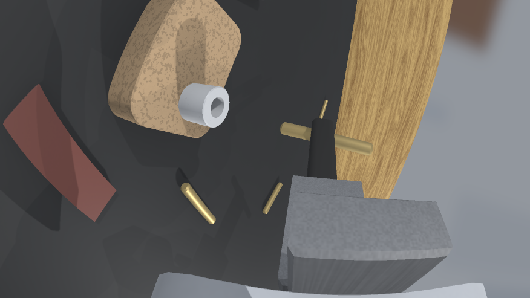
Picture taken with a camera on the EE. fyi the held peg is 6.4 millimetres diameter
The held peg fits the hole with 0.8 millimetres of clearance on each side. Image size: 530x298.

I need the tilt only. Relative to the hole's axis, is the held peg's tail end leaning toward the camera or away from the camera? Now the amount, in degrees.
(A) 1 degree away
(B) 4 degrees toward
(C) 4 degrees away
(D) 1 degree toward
C
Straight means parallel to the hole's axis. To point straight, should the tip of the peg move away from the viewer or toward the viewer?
away
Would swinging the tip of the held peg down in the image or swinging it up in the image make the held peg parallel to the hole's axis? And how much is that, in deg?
Up, 1 degree
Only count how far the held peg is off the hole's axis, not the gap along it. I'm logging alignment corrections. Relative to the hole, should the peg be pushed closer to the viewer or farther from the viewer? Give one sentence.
It should be pushed closer to the viewer.
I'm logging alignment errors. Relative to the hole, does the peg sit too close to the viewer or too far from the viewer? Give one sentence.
It sits too far from the viewer.
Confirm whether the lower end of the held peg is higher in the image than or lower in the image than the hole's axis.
Lower
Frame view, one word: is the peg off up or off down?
down
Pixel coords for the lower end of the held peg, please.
[281, 127]
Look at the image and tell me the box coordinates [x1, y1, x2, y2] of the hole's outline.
[210, 96, 224, 117]
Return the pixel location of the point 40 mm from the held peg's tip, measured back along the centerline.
[358, 146]
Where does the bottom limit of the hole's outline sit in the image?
[215, 117]
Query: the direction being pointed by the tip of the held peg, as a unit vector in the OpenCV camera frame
[-0.96, -0.25, 0.14]
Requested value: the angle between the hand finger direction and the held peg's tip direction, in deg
77 degrees
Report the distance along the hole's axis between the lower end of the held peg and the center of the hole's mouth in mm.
11 mm
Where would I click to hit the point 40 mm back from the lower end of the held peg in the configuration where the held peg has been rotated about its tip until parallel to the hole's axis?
[357, 147]
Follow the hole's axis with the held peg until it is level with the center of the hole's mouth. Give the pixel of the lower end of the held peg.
[262, 122]
